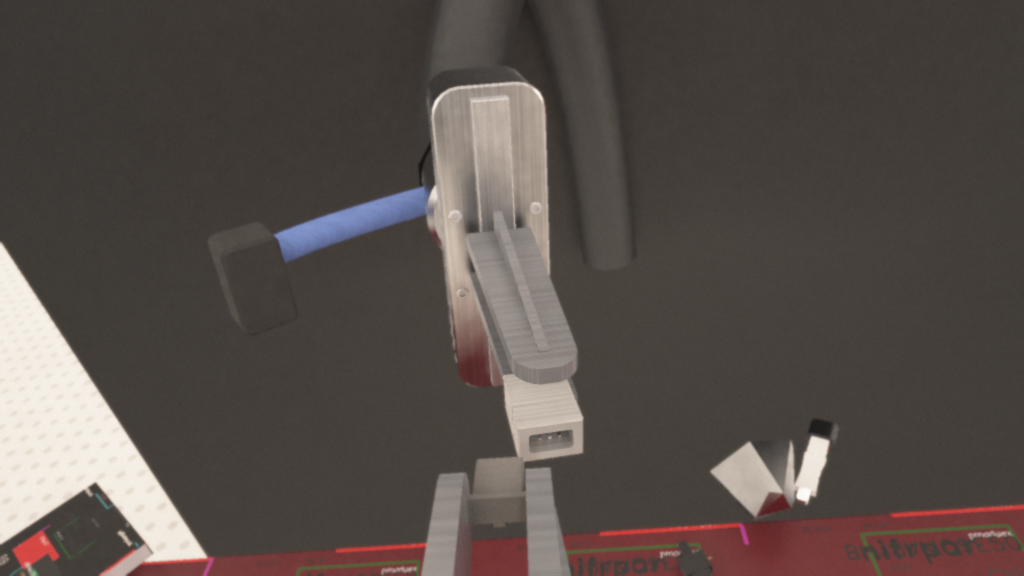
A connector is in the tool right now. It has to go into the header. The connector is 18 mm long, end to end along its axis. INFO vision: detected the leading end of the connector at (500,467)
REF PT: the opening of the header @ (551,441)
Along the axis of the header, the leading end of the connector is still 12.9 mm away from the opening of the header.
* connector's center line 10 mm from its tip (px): (499,489)
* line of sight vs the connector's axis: 27 deg
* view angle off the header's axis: 41 deg
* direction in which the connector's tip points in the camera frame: [0.01, -0.20, 0.98]
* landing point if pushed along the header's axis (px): (492,431)
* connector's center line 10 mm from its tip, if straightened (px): (507,499)
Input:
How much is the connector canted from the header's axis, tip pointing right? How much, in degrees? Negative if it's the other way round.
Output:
6
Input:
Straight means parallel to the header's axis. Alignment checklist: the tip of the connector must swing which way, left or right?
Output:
left
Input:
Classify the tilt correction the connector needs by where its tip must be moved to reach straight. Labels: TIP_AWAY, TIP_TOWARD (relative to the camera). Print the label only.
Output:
TIP_TOWARD
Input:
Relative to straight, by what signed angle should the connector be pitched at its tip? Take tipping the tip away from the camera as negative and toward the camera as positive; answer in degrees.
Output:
+16°
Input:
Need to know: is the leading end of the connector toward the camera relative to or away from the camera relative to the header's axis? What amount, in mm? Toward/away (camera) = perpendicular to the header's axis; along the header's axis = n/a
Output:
7.8 mm toward
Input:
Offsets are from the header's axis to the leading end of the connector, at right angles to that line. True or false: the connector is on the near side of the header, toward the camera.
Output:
True
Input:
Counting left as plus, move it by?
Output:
-13.2 mm
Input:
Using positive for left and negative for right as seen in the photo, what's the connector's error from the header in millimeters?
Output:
+13.2 mm
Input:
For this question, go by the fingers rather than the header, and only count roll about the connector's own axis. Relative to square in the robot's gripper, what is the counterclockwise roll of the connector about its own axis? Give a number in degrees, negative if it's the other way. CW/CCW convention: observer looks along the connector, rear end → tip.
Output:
0
